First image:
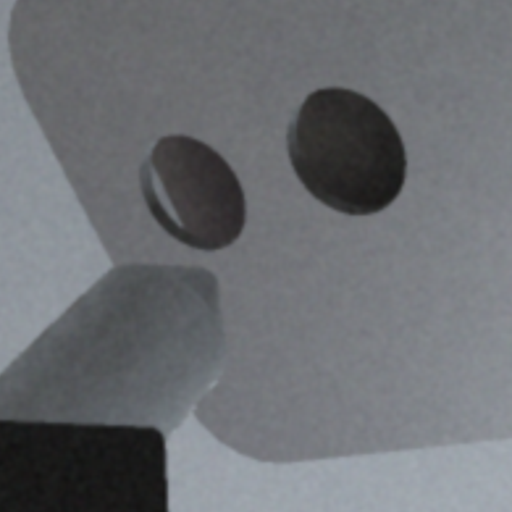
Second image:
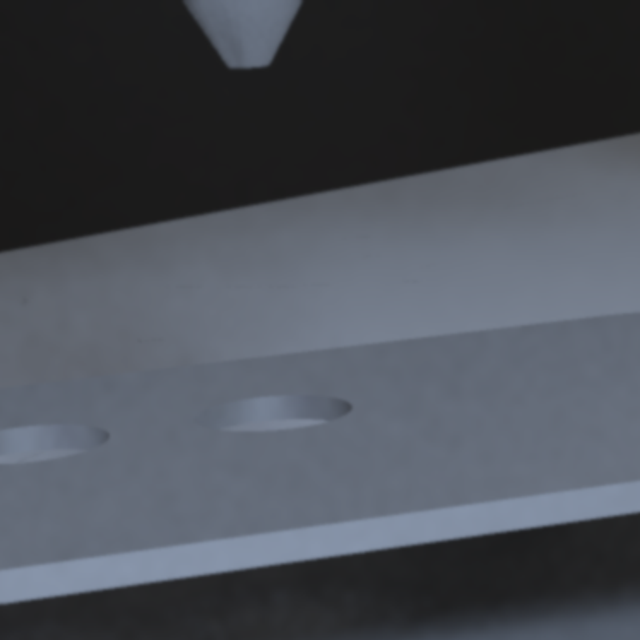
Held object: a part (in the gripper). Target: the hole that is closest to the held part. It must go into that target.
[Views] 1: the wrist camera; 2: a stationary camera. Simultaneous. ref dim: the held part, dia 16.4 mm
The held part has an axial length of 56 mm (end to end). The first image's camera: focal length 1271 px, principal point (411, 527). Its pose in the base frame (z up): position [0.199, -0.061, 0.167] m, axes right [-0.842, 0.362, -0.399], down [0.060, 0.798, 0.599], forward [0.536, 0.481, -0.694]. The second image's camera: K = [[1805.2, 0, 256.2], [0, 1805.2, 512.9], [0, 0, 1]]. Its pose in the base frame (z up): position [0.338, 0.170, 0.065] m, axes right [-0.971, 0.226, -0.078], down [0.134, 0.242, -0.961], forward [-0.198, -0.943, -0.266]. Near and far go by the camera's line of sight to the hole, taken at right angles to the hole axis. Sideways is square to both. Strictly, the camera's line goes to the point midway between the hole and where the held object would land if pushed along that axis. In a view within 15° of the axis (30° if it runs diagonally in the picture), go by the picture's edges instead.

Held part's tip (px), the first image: (203, 283)
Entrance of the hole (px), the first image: (345, 153)
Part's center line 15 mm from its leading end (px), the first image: (134, 356)
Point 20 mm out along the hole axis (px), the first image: (275, 217)
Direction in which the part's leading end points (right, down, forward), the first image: [0.37, -0.64, 0.67]
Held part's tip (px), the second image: (248, 65)
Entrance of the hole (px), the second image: (273, 412)
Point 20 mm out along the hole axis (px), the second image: (259, 233)
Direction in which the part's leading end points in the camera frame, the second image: [0.06, 0.95, 0.32]
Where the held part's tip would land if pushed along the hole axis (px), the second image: (275, 412)
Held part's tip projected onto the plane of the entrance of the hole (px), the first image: (347, 152)
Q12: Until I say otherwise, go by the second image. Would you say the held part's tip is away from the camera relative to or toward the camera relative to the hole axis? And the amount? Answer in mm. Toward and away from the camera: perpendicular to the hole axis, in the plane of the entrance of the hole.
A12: 0.2 mm away
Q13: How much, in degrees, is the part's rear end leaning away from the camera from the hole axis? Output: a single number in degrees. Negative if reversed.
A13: -3
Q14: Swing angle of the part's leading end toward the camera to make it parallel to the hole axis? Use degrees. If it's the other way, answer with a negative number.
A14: 3
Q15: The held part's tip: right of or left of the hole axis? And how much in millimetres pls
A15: 0.3 mm right
